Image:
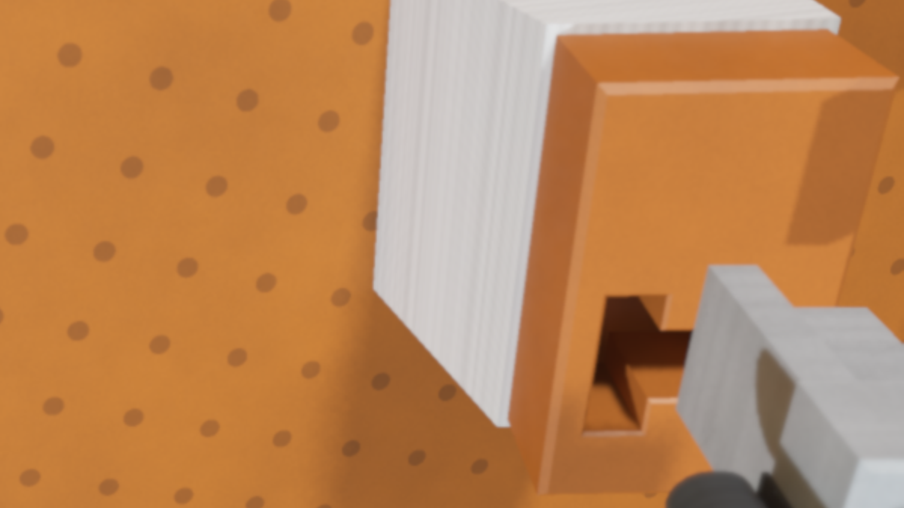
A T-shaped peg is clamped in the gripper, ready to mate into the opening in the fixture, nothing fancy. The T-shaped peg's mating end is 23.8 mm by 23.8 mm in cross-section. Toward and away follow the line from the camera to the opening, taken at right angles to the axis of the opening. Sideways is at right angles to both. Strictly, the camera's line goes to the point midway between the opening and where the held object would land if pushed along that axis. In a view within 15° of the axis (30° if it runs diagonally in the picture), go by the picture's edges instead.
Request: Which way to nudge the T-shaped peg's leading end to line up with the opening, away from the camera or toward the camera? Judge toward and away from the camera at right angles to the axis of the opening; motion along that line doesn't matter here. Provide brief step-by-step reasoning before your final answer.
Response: Tip at (773, 337), opening at (675, 366)
Gap along the axis ≈ 27.3 mm
Pushed straight in, it lands at (705, 252)
Its miss has a component of 81.2 px toward the camera
Scale that way ≈ 4.98 px/mm
Offset = 81.2 / 4.98 = 16.3 mm
=> Away
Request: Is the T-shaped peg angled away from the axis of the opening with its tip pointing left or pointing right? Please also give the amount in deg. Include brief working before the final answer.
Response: Tip at (773, 337)
30 mm back along its center line: (871, 459)
If it were straight, that would be at (870, 459)
The difference has a component of 1.5 px right
At about 8.71 px/mm, that's 1.5 / 8.71 = 0.2 mm
Its tail end leans asin(0.2 / 30) = 0° that way
=> 0°
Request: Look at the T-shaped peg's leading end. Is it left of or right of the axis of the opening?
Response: Right
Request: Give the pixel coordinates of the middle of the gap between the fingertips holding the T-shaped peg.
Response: (900, 502)
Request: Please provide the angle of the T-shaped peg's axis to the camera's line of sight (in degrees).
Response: 39
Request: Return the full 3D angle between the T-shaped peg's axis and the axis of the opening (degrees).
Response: 0
